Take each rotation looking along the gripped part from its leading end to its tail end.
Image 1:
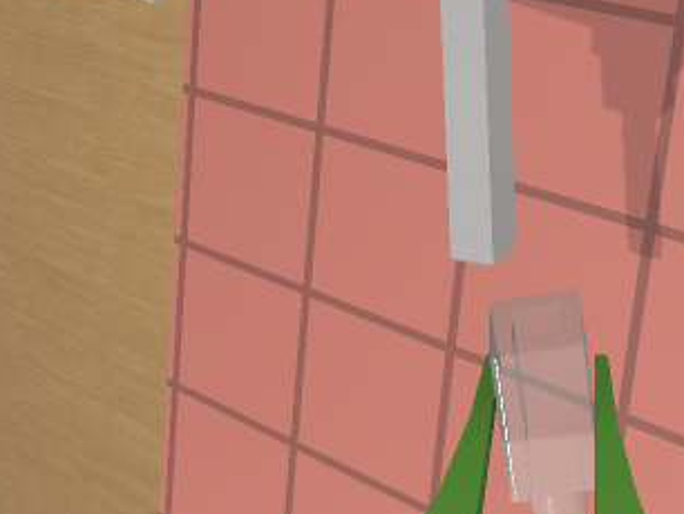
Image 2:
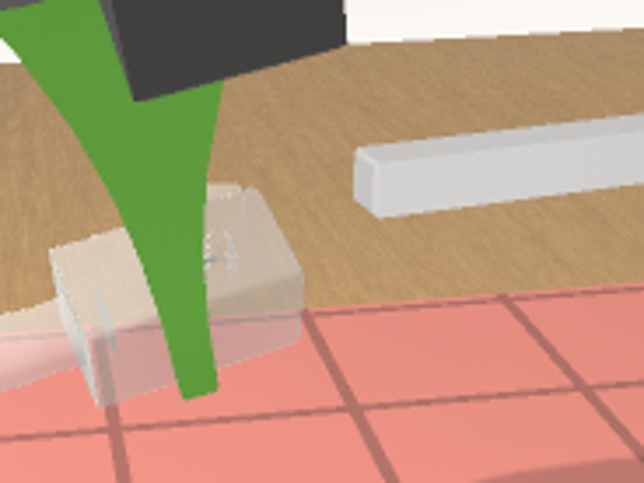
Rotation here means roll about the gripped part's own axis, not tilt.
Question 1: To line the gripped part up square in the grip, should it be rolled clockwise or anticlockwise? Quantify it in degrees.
6° clockwise

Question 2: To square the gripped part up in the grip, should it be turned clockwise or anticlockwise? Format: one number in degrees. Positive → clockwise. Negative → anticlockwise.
6
